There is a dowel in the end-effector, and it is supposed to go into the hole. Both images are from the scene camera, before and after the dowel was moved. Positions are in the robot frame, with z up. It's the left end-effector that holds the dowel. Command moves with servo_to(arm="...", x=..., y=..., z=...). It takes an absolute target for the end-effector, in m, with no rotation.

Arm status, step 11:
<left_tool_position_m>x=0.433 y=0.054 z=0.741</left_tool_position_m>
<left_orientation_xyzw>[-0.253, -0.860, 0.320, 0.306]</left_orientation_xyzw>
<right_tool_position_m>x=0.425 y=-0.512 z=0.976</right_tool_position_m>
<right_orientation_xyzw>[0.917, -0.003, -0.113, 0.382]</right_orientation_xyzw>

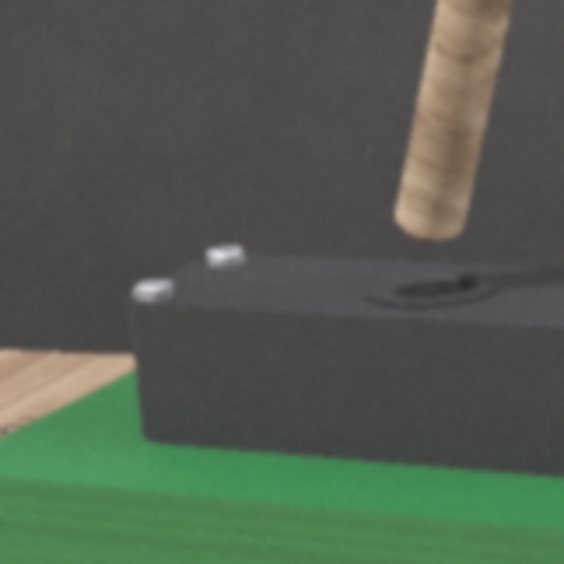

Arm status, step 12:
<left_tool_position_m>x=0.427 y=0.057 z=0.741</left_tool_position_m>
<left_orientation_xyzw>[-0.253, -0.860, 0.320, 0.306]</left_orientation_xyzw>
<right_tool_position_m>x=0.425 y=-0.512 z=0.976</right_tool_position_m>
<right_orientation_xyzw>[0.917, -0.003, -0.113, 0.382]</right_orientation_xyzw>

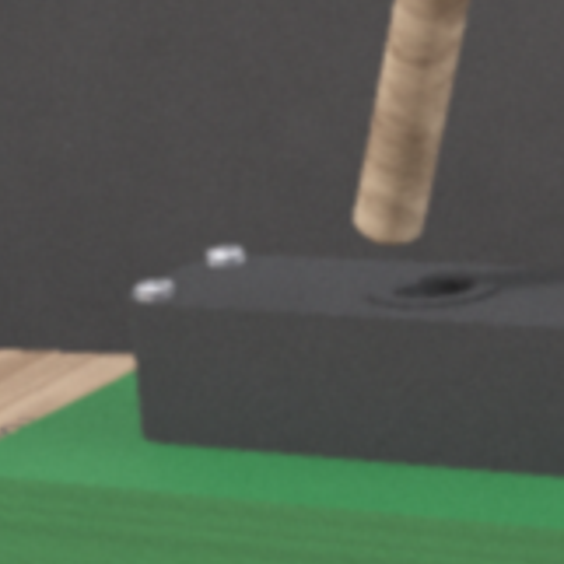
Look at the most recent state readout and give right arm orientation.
[0.917, -0.003, -0.113, 0.382]

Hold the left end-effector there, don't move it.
servo_to(arm="left", x=0.427, y=0.057, z=0.741)
